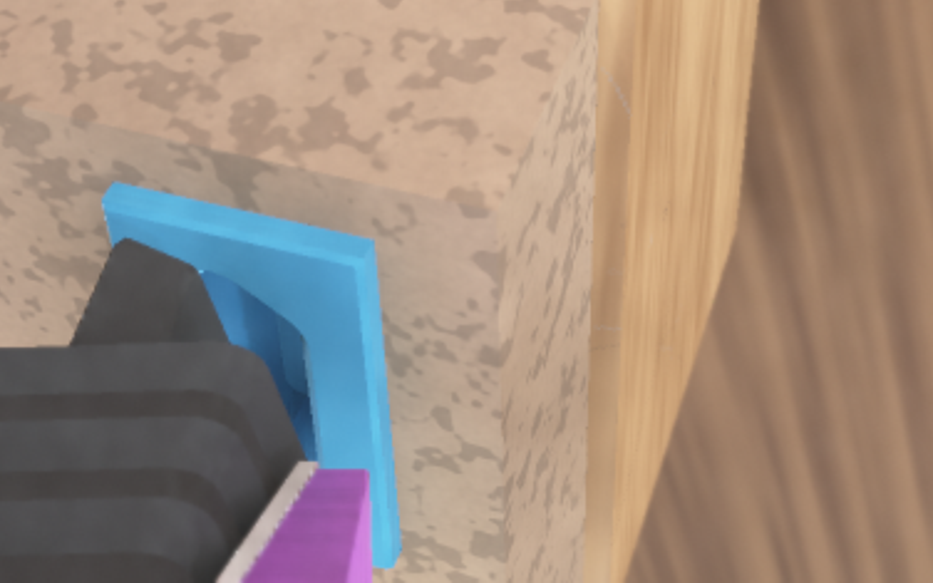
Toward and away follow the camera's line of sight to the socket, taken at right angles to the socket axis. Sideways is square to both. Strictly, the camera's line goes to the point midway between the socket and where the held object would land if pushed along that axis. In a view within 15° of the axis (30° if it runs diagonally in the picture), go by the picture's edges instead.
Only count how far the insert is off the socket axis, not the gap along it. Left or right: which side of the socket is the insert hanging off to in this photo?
left

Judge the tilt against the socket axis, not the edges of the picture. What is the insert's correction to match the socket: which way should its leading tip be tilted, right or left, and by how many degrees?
Right, 9 degrees

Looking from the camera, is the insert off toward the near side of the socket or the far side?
Near side

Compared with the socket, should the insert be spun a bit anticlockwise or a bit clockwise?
clockwise

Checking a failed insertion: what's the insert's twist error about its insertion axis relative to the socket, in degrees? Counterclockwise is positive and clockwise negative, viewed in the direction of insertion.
10°
